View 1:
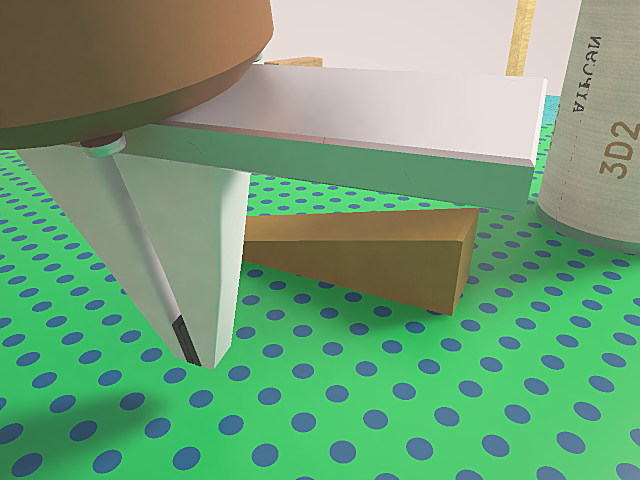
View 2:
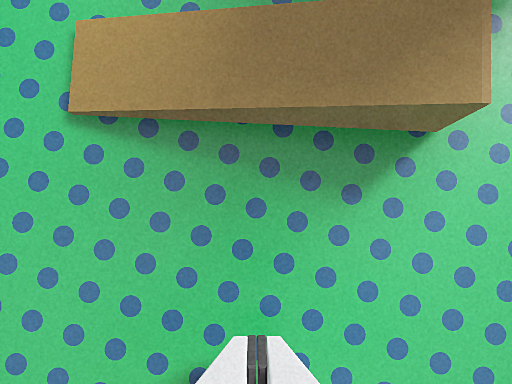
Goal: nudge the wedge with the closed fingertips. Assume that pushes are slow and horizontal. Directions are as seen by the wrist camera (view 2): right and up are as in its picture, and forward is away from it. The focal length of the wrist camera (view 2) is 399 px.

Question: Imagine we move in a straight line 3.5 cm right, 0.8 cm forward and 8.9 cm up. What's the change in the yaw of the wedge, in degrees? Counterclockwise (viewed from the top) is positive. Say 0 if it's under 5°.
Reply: 32

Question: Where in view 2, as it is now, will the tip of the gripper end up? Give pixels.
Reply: [389, 1]

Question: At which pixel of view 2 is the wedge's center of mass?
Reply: [308, 67]

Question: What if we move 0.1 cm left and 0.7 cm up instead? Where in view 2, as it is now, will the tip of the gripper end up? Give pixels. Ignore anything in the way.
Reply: [252, 322]

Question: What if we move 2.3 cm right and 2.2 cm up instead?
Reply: [350, 258]

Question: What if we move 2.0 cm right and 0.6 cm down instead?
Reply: [337, 375]
